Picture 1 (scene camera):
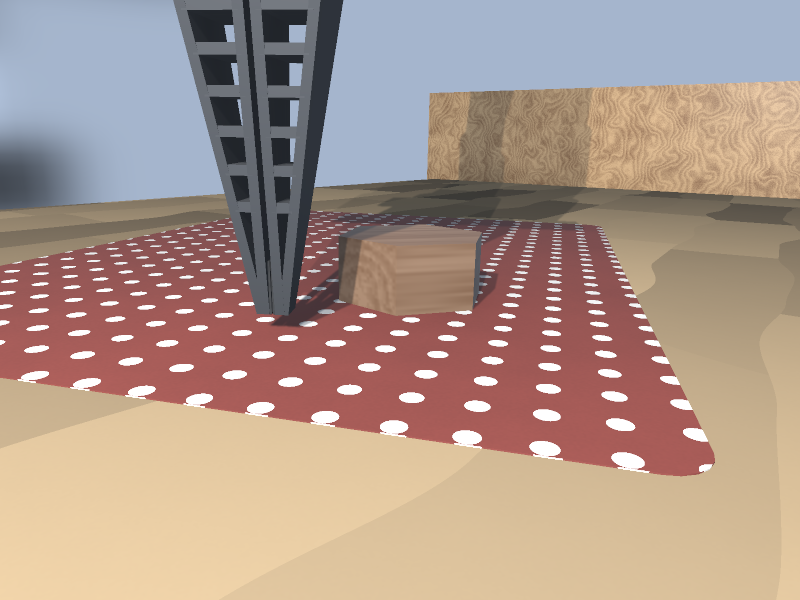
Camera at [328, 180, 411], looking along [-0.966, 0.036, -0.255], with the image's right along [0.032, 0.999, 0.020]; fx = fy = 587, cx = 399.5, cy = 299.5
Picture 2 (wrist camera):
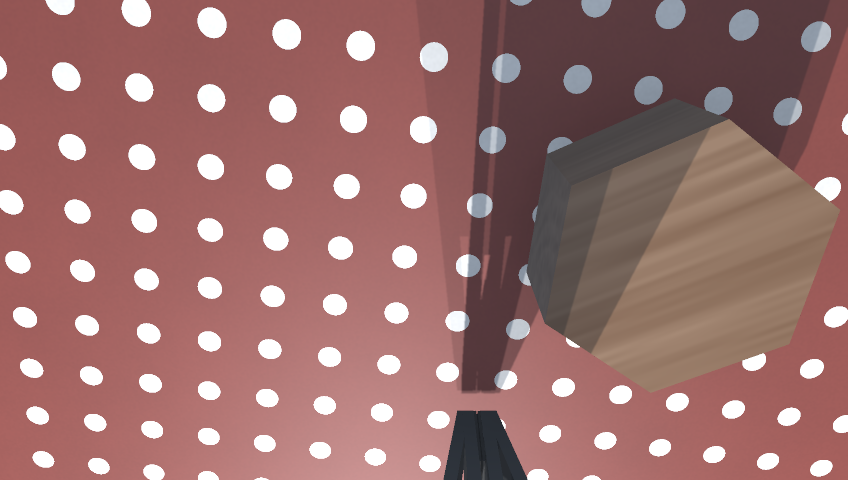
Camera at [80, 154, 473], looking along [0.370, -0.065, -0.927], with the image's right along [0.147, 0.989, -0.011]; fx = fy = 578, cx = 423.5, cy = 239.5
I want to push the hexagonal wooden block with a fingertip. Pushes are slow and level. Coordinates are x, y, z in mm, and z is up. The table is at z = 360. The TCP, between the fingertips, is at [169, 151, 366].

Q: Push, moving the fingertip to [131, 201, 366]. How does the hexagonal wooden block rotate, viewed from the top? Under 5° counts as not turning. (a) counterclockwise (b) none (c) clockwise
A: a
